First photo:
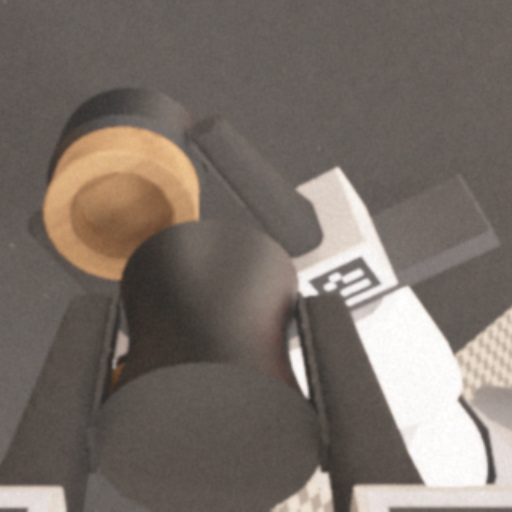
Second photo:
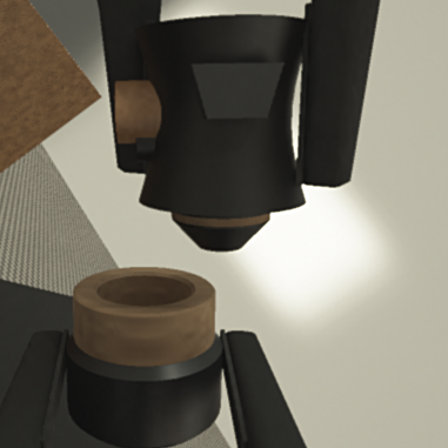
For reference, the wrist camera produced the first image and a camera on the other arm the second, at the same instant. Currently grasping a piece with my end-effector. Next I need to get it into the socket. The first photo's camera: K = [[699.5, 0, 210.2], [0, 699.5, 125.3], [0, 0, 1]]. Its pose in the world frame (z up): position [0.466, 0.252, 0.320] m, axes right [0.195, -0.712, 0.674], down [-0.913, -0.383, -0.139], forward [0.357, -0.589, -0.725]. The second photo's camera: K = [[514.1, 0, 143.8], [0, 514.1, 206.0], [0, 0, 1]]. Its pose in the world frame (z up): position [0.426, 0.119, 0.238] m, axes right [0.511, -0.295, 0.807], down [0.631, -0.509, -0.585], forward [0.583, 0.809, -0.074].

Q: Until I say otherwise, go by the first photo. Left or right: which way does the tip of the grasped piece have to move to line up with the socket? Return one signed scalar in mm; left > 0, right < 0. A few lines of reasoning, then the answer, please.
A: Tip at (210, 259), socket at (120, 219)
Gap along the axis ≈ 10.0 mm
Pushed straight in, it lands at (210, 223)
Its miss has a component of 89.2 px right
Scale that way ≈ 5.96 px/mm
Offset = 89.2 / 5.96 = 15.0 mm
Final answer: 15.0
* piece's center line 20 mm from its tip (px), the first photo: (208, 356)
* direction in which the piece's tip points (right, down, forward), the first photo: [0.01, -0.46, 0.89]
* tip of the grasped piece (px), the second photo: (220, 246)
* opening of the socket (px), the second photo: (144, 287)
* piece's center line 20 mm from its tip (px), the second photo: (221, 121)
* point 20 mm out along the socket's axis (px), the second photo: (144, 178)
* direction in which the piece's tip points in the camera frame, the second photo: [0.02, 0.98, 0.19]
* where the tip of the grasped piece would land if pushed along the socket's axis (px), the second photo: (218, 304)
